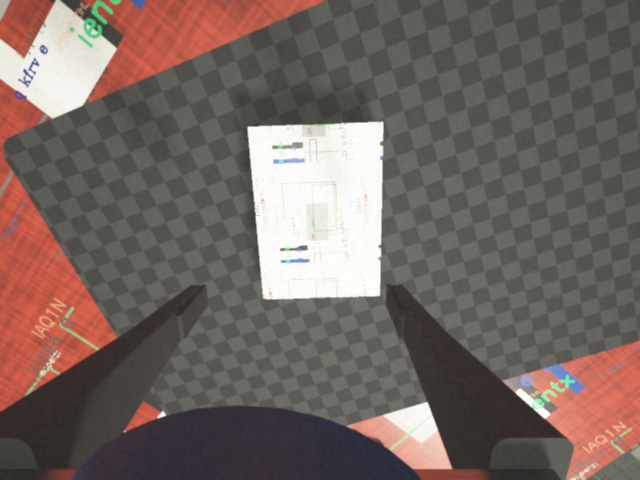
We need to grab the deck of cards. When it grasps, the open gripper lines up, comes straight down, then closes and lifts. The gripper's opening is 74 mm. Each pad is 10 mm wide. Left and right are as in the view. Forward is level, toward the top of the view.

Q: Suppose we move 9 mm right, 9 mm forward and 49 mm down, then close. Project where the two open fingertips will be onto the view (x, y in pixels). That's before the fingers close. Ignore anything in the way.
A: (252, 240) and (385, 240)

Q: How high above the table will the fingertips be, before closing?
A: 10 mm

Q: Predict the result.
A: It's held firmly, and lifts cleanly.

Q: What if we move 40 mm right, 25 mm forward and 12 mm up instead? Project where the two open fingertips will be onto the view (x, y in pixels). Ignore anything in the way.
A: (300, 246) and (508, 245)

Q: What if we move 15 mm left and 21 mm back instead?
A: (178, 339) and (349, 339)

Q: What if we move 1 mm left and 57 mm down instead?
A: (238, 251) and (364, 250)

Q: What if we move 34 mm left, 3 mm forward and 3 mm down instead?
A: (127, 285) and (303, 284)

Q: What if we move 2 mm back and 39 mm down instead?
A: (232, 266) and (371, 266)

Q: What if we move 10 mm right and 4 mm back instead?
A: (231, 303) and (407, 303)

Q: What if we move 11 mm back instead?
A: (210, 318) and (384, 318)
